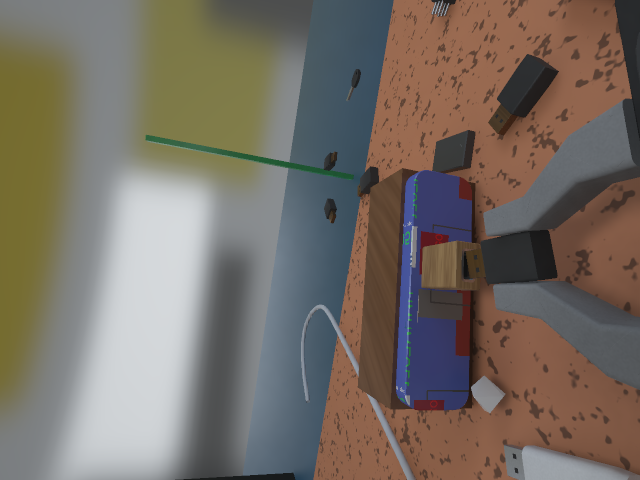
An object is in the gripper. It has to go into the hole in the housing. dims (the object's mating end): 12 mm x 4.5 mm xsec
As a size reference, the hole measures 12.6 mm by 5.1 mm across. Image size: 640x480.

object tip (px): [471, 264]
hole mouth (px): [468, 265]
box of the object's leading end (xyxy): [465, 250, 478, 278]
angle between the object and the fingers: 3°
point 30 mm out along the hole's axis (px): [525, 260]
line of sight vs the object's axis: 40°
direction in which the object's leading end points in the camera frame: [-0.29, 0.16, 0.94]
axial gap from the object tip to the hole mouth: 3.1 mm
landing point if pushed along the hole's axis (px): [466, 265]
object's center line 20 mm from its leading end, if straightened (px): [508, 261]

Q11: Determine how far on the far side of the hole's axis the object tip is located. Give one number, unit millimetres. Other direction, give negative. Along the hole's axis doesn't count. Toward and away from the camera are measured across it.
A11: -0.9

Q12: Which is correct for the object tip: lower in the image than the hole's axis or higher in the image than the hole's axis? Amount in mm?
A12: 0.3 mm higher

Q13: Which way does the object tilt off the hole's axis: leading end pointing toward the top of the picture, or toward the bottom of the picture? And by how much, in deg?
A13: 2° down

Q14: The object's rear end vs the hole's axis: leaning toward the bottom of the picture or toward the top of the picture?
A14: up

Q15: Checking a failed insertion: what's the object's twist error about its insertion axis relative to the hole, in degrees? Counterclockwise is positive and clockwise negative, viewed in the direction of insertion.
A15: 10°
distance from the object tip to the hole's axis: 1.0 mm
